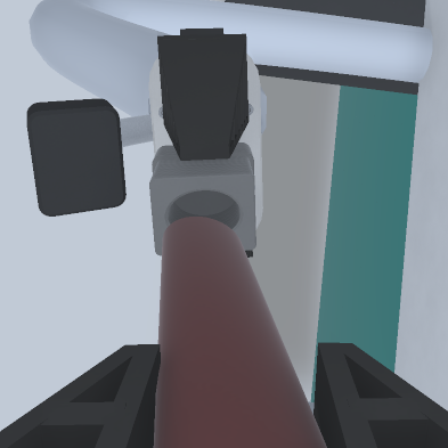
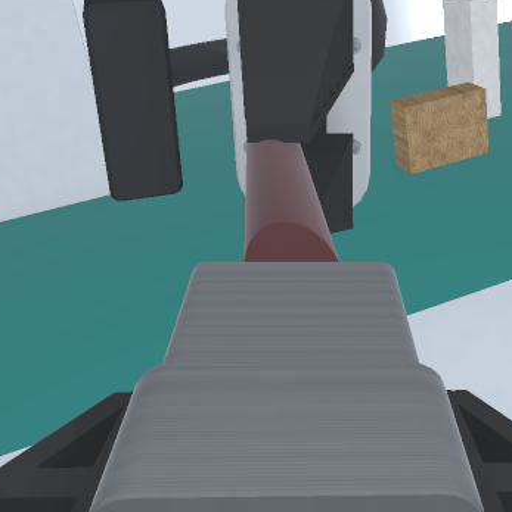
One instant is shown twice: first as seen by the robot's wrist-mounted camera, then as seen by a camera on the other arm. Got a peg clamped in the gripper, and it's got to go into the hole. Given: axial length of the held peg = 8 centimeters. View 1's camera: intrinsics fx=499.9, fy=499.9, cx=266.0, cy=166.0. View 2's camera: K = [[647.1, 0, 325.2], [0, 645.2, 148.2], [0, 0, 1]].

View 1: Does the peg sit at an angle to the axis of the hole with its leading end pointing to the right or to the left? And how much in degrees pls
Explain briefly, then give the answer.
Leading end at (203, 246)
50 mm back along its center line: (226, 365)
If it were straight, that would be at (198, 393)
The difference has a component of 26.9 px to the right
At about 7.09 px/mm, that's 26.9 / 7.09 = 3.8 mm
Its rear end leans asin(3.8 / 50) = 4° that way, so its leading end points to the left
Answer: left, 4°
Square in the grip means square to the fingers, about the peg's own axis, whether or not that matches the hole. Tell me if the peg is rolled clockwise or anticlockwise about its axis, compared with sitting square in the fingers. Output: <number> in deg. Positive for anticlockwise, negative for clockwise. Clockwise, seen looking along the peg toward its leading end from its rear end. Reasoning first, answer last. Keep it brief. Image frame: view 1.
Across its leading end, its midline runs from (164, 233) to (241, 258)
Square in the fingers, that would run from (161, 248) to (244, 244)
So it's rolled about 22° clockwise
Answer: -22
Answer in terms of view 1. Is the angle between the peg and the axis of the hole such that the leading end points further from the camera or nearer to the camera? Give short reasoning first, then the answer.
If it were straight, the peg would be seen about 24° from end-on
It's seen about 20° from end-on
Its rear end leans 24 - 20 = 4° nearer to the camera, so its leading end points further from the camera
Answer: further
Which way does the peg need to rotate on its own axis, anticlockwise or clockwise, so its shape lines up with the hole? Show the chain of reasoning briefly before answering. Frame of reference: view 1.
Across its leading end, its midline runs from (164, 233) to (241, 258)
Matched to the hole, that would run from (161, 250) to (244, 242)
So it's rolled about 24° clockwise
Answer: anticlockwise
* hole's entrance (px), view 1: (204, 215)
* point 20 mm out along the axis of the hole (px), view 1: (203, 246)
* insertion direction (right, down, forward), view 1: [-0.11, -0.27, 0.96]
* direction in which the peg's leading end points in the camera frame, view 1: [-0.19, -0.18, 0.96]
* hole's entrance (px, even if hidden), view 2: (294, 366)
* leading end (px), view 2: (295, 281)
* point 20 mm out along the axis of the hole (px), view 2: (295, 281)
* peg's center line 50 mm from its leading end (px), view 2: (280, 184)
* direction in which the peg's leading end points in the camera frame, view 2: [0.11, 0.24, -0.97]
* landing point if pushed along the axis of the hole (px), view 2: (293, 367)
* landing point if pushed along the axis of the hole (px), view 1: (204, 215)
